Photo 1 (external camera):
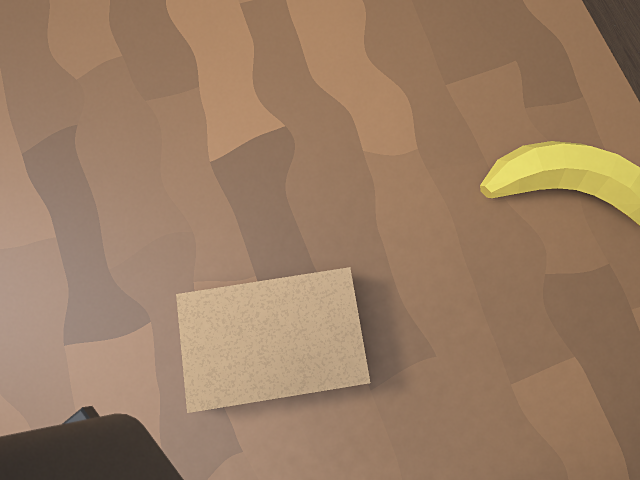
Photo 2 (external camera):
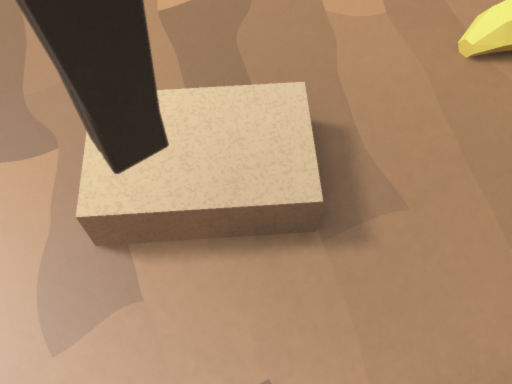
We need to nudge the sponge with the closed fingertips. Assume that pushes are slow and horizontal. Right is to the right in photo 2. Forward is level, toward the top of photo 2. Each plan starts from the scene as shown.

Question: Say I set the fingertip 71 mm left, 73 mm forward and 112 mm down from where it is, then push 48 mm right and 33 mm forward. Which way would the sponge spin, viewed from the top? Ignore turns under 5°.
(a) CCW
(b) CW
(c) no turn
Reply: b

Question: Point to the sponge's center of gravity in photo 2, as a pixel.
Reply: (202, 161)

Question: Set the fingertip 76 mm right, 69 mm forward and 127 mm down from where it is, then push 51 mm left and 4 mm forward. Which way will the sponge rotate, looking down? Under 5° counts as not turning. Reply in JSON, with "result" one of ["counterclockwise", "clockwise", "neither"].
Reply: {"result": "neither"}

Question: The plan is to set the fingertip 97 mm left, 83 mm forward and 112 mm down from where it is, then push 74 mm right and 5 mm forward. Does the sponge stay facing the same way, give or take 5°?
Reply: No.

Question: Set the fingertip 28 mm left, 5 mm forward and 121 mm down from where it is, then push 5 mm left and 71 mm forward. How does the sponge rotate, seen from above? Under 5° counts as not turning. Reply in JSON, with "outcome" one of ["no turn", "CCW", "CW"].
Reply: {"outcome": "CW"}

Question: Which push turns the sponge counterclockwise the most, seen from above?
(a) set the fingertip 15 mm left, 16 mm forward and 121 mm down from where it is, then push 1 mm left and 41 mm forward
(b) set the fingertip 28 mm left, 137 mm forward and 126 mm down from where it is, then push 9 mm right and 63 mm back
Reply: (b)

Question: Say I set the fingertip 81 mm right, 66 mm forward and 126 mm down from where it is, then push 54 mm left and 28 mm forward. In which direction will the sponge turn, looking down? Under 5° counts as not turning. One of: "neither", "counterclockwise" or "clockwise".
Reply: counterclockwise

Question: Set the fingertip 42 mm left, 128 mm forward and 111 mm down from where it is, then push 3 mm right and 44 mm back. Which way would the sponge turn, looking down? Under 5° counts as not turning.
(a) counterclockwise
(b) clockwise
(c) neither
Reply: a

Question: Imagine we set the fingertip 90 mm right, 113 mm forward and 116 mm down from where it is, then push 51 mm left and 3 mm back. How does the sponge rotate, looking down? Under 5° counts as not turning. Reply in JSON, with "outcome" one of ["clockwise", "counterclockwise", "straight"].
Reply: {"outcome": "counterclockwise"}
